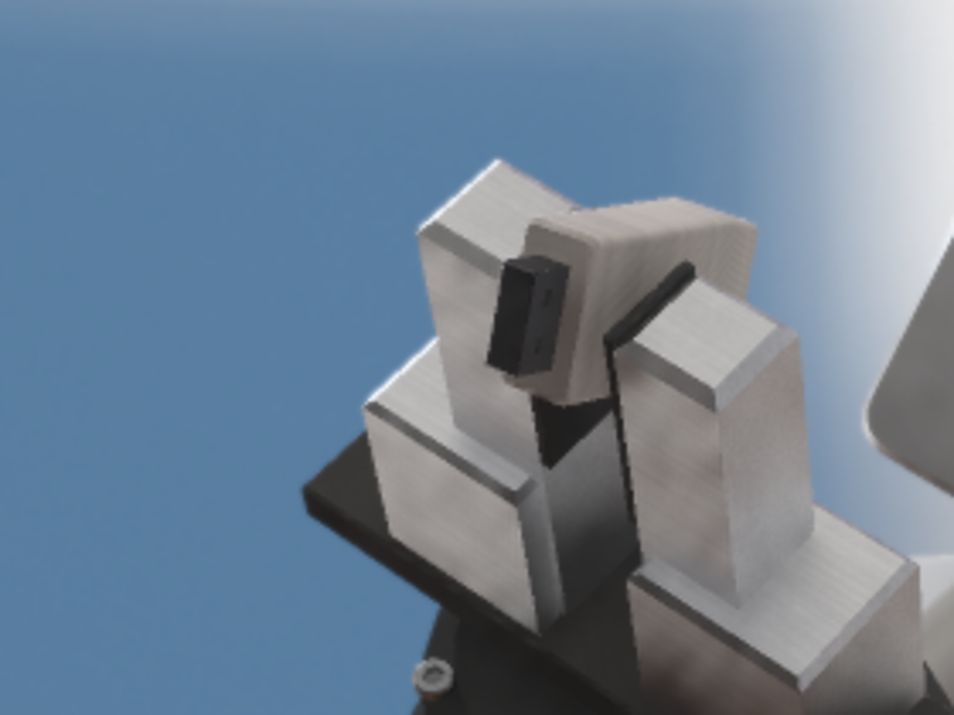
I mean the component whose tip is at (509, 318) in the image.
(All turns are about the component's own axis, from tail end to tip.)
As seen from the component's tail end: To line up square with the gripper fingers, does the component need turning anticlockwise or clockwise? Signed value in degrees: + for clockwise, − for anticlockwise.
-10
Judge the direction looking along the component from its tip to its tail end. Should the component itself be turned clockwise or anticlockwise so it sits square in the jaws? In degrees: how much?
10 deg clockwise
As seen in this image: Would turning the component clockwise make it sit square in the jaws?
yes
